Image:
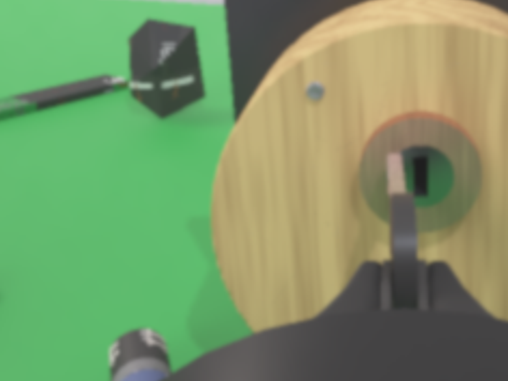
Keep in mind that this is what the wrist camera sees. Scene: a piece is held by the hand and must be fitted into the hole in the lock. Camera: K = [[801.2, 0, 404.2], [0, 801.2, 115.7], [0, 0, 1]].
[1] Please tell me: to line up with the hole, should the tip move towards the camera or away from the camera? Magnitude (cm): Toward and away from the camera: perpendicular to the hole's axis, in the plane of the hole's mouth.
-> 0.26 cm away
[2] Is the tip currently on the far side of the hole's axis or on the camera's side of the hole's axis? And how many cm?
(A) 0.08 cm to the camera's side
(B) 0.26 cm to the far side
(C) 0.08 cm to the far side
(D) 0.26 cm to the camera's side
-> D
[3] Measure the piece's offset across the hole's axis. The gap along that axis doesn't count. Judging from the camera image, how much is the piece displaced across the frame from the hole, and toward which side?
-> 5.7 mm toward the left
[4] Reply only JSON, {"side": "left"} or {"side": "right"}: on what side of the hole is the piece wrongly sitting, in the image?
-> {"side": "left"}
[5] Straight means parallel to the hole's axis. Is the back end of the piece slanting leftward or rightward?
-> It slants rightward.
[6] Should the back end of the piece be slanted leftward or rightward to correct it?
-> It should be slanted leftward.
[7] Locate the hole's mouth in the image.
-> (420, 176)
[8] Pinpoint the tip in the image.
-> (393, 168)
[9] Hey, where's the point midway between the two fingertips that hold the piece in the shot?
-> (404, 277)
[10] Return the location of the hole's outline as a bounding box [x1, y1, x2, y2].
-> [412, 156, 428, 196]
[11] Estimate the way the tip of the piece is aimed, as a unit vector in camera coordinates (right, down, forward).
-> [-0.05, -0.30, 0.95]
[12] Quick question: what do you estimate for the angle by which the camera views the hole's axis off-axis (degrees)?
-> 22
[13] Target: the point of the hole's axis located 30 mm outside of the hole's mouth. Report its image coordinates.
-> (423, 240)
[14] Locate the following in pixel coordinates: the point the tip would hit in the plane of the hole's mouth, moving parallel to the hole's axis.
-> (394, 165)
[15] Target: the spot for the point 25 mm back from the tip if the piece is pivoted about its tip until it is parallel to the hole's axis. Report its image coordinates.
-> (391, 218)
